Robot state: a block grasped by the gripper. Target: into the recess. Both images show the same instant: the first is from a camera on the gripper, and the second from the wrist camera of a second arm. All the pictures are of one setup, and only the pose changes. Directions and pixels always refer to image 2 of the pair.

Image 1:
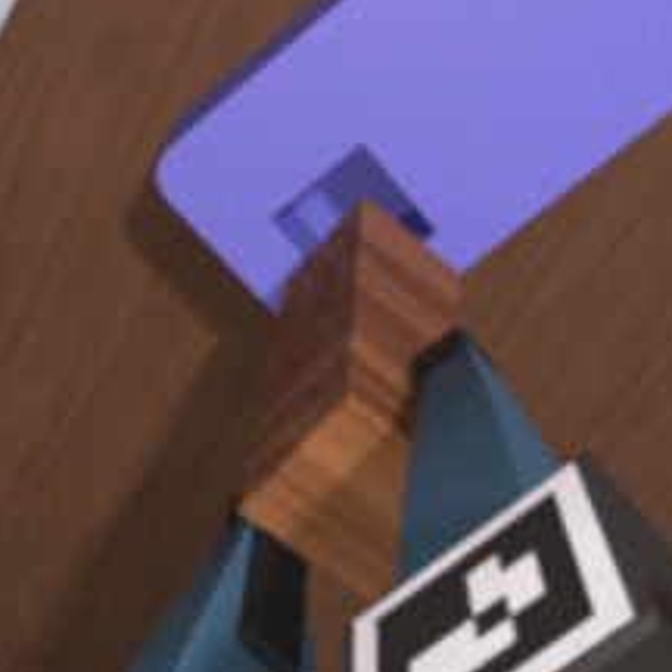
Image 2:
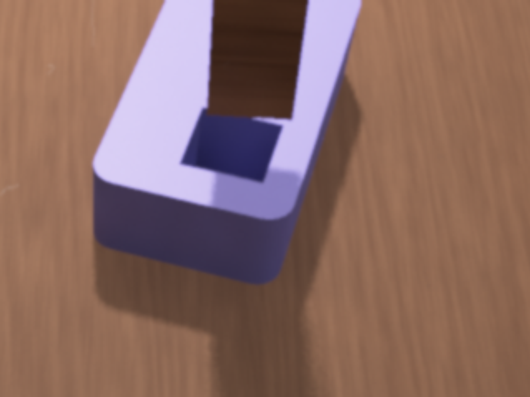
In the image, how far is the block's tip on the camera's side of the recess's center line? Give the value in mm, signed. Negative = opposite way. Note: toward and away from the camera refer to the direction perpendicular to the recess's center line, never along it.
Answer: +0.5

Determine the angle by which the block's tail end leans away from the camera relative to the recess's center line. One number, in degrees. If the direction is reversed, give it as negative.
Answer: -4

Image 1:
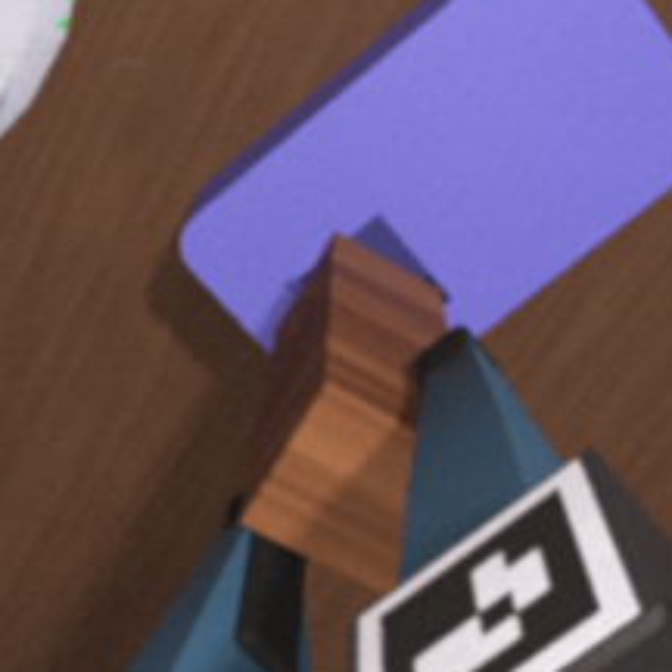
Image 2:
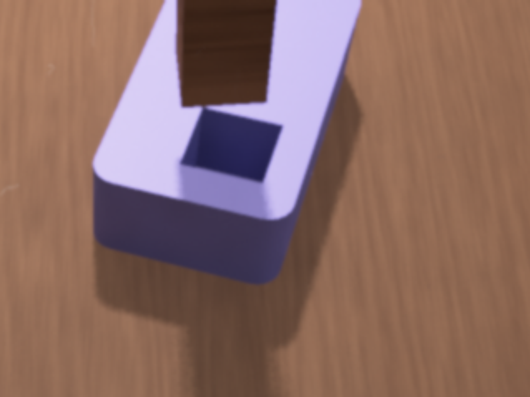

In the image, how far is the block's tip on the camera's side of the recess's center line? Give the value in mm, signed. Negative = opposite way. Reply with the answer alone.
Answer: -0.6
